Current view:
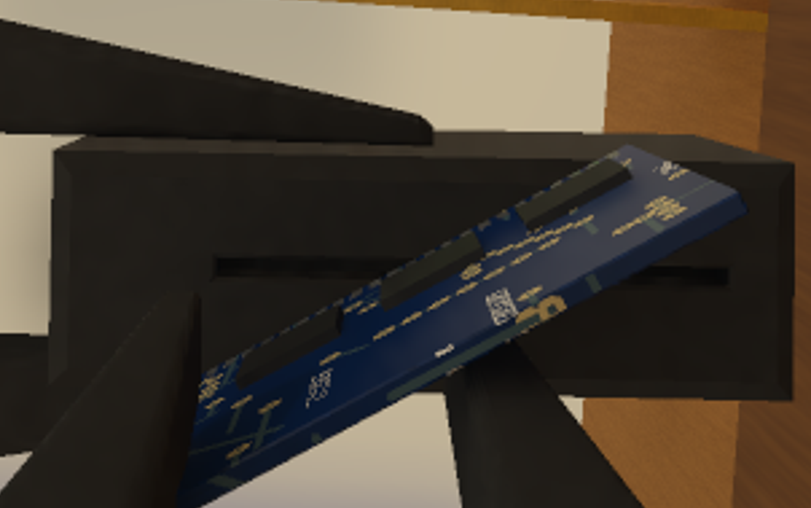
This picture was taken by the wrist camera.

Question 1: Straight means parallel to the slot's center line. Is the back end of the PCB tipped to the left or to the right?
left
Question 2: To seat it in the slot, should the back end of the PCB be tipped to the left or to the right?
right
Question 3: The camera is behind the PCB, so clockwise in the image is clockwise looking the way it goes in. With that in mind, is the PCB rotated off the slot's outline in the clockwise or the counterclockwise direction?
It's rotated off in the counterclockwise direction.
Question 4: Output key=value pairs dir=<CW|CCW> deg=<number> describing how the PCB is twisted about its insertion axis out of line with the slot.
dir=CCW deg=29.5
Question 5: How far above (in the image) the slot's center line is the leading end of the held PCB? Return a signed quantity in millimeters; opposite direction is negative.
0
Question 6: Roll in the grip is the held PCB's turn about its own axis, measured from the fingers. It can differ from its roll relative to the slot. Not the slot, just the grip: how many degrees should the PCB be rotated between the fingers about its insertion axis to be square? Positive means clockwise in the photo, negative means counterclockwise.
29.5°
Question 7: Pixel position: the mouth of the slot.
[472, 272]
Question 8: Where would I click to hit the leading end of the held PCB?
[405, 273]
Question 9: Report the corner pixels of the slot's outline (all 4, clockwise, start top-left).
[218, 258], [727, 268], [727, 287], [218, 277]
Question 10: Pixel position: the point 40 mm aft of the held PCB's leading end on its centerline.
[411, 354]
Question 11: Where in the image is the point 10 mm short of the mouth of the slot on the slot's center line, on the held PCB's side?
[482, 289]
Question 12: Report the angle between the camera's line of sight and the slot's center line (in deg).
10.0°
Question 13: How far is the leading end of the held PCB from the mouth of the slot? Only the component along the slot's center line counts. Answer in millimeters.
Hard to tell from nearly end-on: roughly 0 to 13 mm. A side view would help.
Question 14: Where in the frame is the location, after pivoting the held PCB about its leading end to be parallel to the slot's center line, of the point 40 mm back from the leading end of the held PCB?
[432, 358]
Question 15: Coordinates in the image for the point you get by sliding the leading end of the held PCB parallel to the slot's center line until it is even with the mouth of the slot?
[404, 272]
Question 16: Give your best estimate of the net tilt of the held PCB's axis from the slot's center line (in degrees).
2.1°
